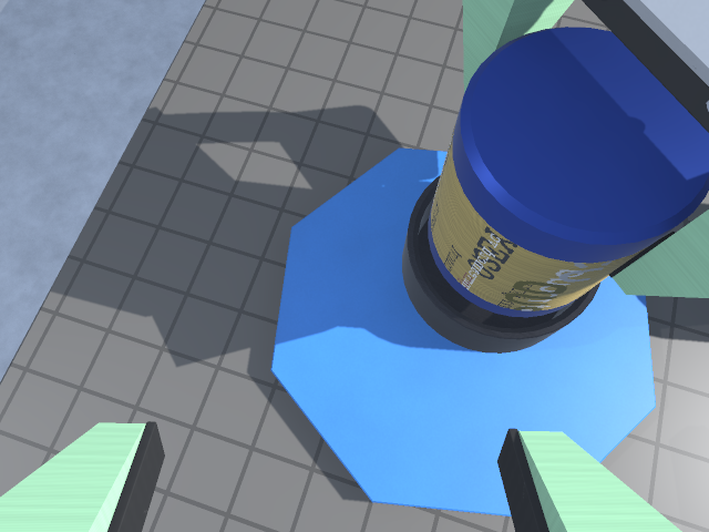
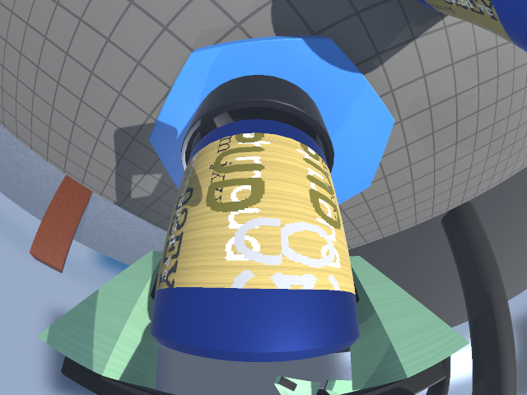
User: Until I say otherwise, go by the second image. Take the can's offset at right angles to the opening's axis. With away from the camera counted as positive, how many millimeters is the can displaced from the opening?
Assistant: -1.3 mm
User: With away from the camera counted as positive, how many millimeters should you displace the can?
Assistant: 1.3 mm
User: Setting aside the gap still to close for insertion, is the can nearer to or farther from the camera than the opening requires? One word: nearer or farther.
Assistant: nearer
